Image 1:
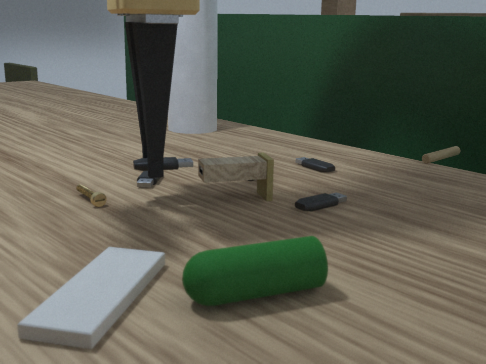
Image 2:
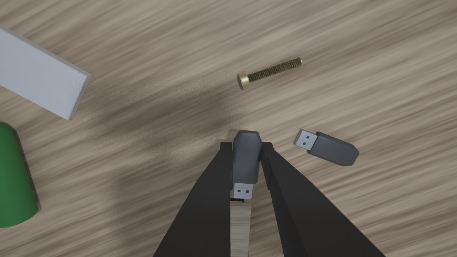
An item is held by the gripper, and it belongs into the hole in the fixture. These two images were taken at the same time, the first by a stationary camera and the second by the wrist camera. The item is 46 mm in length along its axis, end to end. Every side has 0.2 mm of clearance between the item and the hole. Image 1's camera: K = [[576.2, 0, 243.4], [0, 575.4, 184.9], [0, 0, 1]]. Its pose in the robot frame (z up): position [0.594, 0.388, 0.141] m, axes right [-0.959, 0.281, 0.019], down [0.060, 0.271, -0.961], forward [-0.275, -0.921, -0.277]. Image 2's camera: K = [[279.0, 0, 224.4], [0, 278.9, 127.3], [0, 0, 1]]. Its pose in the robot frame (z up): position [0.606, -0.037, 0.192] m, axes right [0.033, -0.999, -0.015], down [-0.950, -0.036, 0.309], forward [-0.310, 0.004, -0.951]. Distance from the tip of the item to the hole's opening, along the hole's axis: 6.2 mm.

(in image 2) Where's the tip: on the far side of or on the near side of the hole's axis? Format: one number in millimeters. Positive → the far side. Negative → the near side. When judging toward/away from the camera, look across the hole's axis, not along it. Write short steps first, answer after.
Image 2: tip at (242, 197), hole at (234, 200)
Image 1: tip at (192, 162), hole at (201, 170)
Let g be the gap along the axis, d the offset away from image 2's camera, and s the offset to the right in image 2
s ≈ 4.9 mm
In image 2 it looks 2.2 mm out along the axis: 0.84 g + 0.54 d - 0.01 s = 2.2
In image 1 it looks -6.8 mm across the axis (down is positive): 0.95 d - 0.32 s = -6.8
Solving: g = 6.2 mm, d = -5.5 mm
Answer: -5.5

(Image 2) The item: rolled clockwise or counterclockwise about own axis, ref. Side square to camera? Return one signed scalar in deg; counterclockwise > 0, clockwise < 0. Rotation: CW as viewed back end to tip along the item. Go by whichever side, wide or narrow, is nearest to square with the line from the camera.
6

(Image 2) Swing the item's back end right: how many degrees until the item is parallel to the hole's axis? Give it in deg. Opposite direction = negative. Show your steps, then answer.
Tip at (242, 197)
30 mm back along its center line: (246, 155)
If it were straight, that would be at (244, 155)
The difference has a component of 1.6 px right
At about 1.6 px/mm, that's 1.6 / 1.6 = 1.0 mm
Its back end leans asin(1.0 / 30) = 2° that way, so its tip points left
Answer: -2
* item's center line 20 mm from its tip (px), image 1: (166, 163)
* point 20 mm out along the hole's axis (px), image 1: (176, 171)
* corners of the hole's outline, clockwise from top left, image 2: (225, 197), (243, 198), (244, 202), (225, 201)
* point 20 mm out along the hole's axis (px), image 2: (236, 173)
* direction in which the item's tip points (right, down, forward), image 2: [-0.07, 0.95, 0.31]
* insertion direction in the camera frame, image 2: [-0.03, 0.95, 0.31]
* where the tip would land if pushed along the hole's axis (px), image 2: (241, 205)
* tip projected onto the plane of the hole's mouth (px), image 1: (199, 162)

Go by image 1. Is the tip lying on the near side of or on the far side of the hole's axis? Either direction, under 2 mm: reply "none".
far side

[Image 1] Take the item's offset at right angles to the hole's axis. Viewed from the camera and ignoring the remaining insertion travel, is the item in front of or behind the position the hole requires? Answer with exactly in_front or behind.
behind
